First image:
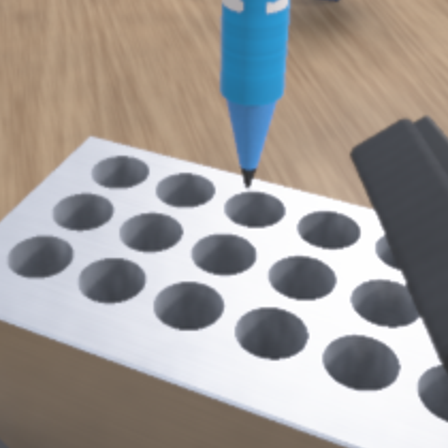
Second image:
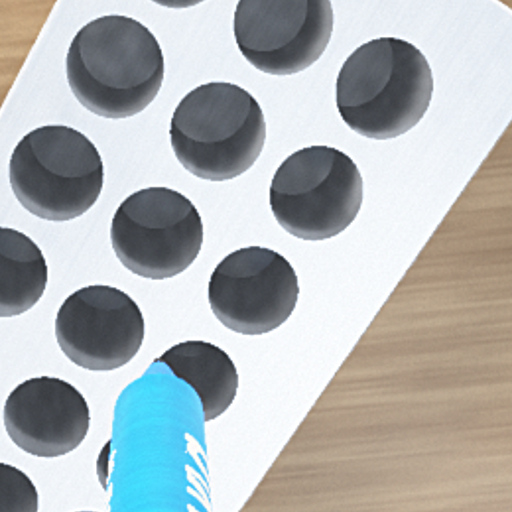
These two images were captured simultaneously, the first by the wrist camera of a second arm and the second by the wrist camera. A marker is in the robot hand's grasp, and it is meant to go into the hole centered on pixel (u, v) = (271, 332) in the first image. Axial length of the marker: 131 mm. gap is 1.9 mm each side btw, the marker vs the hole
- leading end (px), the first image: x=247, y=187
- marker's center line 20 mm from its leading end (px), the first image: x=250, y=115
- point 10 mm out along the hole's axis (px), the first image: x=273, y=301
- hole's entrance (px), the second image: x=253, y=291
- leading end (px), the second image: x=158, y=360
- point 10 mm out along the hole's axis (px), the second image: x=257, y=306
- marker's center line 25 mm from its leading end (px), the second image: x=158, y=412
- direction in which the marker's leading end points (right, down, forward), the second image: [0.00, -0.44, 0.90]
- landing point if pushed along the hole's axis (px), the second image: x=158, y=311
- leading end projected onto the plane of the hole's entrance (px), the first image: x=243, y=281
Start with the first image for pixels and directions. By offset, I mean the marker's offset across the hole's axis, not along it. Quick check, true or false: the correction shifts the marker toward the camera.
True
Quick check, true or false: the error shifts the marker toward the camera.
False
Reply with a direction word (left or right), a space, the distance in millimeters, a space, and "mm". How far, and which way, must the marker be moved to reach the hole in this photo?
right 8 mm
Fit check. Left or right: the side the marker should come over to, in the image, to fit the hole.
Right
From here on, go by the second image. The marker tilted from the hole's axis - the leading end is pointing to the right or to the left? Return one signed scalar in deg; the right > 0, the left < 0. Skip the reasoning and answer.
0
